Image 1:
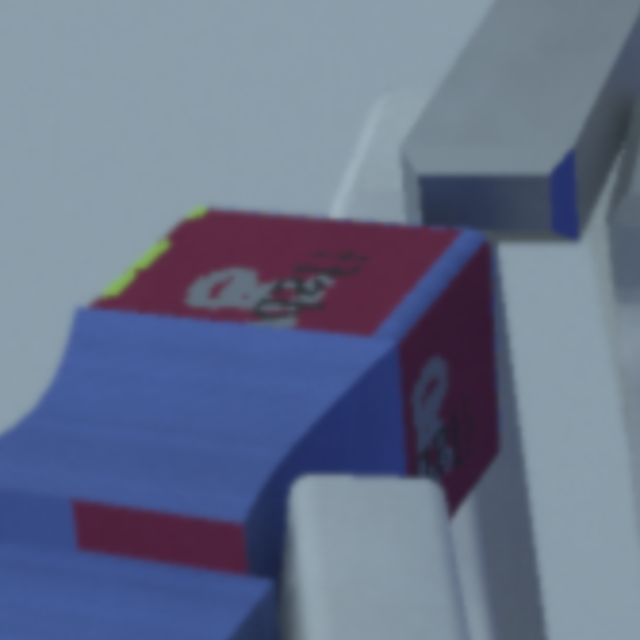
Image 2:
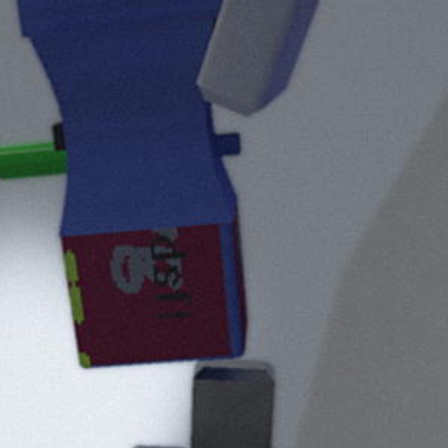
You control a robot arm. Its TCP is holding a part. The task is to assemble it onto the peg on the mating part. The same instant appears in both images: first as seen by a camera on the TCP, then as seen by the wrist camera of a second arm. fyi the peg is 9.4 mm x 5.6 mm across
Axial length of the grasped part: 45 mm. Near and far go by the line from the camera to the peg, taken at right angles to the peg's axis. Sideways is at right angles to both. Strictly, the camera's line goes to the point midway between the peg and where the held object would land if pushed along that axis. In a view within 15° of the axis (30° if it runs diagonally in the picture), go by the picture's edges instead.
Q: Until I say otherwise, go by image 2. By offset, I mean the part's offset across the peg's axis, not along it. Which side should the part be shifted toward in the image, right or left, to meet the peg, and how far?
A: Right, 7.5 mm
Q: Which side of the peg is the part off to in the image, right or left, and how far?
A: Left, 7.5 mm
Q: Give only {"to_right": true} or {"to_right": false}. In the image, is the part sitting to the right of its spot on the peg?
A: {"to_right": false}
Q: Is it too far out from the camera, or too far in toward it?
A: Too far in toward the camera, 5.8 mm.
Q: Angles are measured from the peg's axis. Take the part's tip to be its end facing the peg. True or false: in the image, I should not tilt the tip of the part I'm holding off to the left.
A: False
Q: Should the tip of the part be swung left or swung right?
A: It should be swung left.
